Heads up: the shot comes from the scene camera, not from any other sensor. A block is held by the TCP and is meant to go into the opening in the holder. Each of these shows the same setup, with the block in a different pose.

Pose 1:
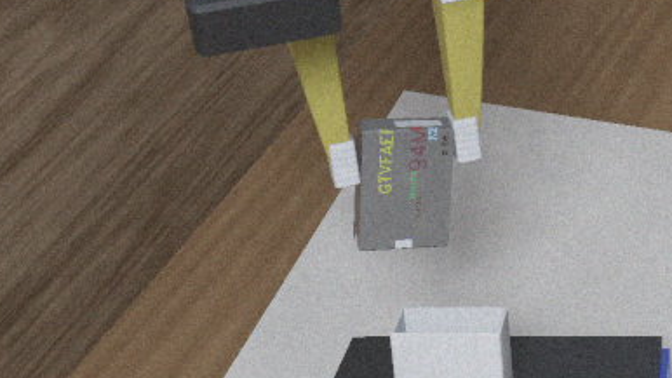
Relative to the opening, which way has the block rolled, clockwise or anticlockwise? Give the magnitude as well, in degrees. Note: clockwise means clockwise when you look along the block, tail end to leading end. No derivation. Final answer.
22 deg anticlockwise

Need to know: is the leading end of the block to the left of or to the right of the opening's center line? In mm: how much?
14.0 mm left

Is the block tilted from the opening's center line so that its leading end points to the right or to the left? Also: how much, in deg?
7 deg left

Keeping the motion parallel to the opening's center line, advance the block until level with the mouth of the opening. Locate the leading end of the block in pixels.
(409, 323)

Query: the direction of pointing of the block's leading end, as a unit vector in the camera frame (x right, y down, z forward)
[-0.10, 0.93, 0.34]

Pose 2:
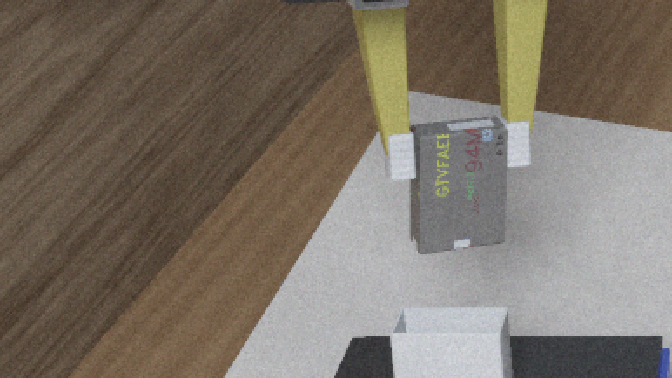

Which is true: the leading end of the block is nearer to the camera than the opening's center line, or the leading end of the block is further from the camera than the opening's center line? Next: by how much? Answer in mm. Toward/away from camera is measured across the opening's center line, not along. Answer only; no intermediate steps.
0.9 mm further

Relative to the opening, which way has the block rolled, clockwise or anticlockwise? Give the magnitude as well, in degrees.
27 deg anticlockwise

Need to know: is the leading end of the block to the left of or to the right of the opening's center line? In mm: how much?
5.1 mm right

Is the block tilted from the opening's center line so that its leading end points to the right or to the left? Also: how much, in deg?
5 deg left

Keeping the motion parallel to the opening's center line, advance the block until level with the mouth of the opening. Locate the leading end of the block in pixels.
(463, 317)

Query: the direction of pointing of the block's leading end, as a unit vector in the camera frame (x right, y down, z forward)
[-0.08, 0.92, 0.39]

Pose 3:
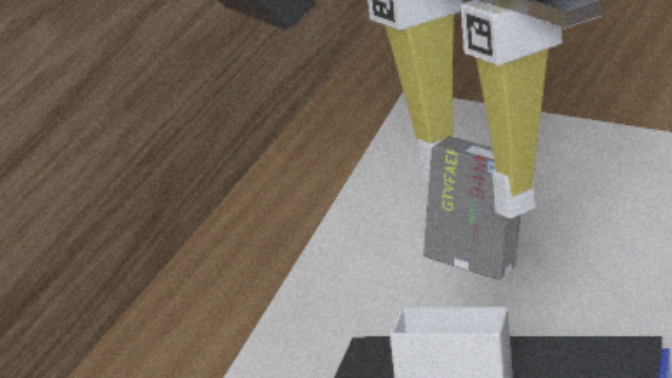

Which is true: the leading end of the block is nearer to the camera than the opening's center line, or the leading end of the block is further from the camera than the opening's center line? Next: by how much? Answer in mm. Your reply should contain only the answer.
8.7 mm further

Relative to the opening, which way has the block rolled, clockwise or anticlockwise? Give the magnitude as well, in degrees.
18 deg clockwise

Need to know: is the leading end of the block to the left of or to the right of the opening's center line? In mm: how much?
8.7 mm right

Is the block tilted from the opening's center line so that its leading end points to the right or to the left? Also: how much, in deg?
8 deg left

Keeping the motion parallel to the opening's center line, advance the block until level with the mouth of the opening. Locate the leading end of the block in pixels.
(473, 305)

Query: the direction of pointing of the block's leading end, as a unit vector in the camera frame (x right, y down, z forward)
[-0.14, 0.91, 0.39]

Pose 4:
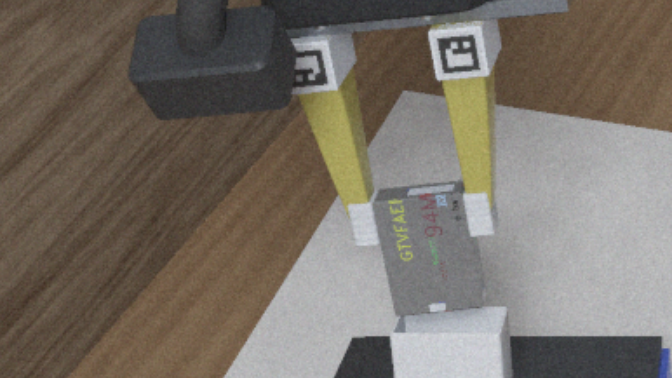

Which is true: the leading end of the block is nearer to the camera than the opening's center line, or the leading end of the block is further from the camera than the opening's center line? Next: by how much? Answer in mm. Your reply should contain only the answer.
4.1 mm nearer

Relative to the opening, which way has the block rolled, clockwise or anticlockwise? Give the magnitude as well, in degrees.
3 deg anticlockwise

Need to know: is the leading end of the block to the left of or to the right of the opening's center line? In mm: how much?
2.1 mm left

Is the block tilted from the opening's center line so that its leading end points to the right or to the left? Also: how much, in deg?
5 deg right

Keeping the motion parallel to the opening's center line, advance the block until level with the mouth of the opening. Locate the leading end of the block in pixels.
(443, 326)

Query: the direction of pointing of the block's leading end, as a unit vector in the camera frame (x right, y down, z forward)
[0.11, 0.92, 0.38]

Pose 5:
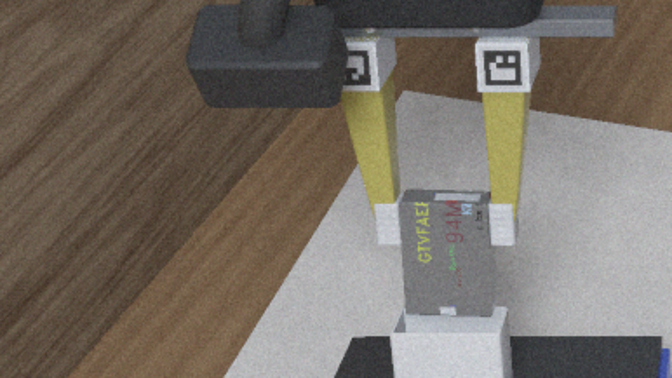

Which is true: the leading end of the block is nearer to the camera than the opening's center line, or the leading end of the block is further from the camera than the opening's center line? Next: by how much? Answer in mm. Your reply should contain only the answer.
4.3 mm further

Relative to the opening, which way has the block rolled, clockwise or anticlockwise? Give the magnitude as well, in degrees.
0 deg

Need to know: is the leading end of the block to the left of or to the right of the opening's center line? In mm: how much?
1.2 mm right

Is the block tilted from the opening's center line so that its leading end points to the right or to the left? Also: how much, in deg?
2 deg left

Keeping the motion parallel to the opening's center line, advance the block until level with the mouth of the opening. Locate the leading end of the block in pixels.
(452, 313)

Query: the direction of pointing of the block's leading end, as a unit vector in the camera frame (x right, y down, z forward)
[-0.02, 0.92, 0.39]

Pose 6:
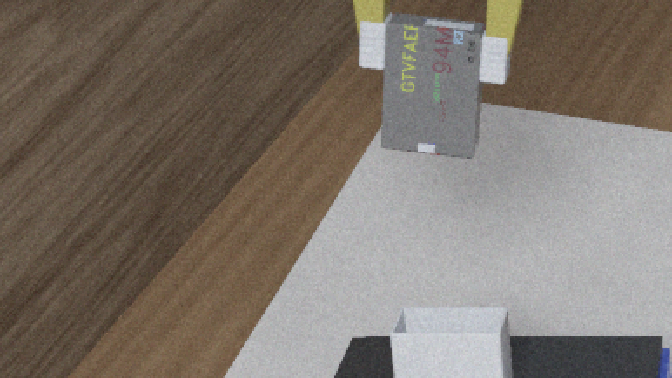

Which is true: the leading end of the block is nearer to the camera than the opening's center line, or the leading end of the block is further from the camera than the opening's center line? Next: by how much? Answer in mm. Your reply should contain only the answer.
7.3 mm nearer

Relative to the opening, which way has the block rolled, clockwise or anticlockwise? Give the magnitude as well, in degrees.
0 deg

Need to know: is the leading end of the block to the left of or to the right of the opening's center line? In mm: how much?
1.2 mm left

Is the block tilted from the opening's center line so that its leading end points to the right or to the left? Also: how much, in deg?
8 deg left

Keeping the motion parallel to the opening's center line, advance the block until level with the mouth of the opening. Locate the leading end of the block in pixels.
(447, 330)

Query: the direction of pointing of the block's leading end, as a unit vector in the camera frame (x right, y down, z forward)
[-0.12, 0.92, 0.38]

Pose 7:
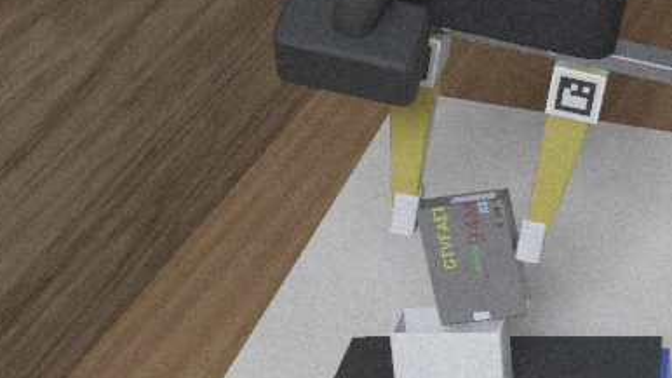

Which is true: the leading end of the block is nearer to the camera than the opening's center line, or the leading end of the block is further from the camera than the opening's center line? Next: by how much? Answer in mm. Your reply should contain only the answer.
3.0 mm nearer

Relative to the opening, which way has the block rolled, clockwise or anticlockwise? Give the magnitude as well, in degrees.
0 deg

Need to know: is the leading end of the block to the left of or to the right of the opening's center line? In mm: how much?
13.1 mm right

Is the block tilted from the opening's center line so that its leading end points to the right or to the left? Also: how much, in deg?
7 deg right

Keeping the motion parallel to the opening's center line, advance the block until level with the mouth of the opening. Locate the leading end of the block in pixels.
(487, 320)

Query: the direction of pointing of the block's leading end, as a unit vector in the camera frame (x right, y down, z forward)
[0.15, 0.94, 0.31]

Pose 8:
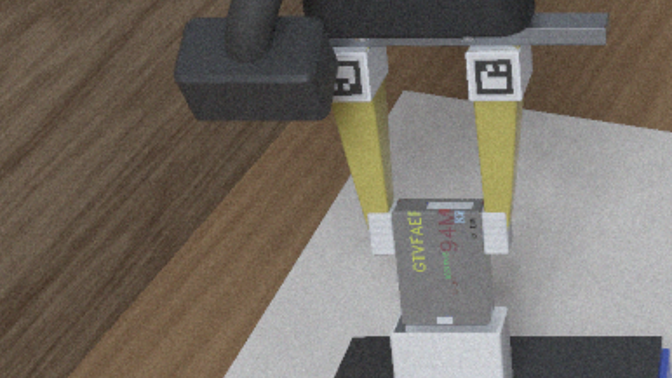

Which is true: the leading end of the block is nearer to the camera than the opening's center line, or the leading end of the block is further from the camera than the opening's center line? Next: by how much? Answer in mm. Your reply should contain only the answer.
0.0 mm

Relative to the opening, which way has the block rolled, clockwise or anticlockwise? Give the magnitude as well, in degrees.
0 deg

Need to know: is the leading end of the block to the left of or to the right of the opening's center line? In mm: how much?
0.0 mm

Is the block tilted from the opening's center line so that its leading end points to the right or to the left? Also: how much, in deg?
0 deg

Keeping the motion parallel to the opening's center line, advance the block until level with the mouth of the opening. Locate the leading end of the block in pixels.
(449, 320)

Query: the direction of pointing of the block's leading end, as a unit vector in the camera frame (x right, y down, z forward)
[0.02, 0.92, 0.38]
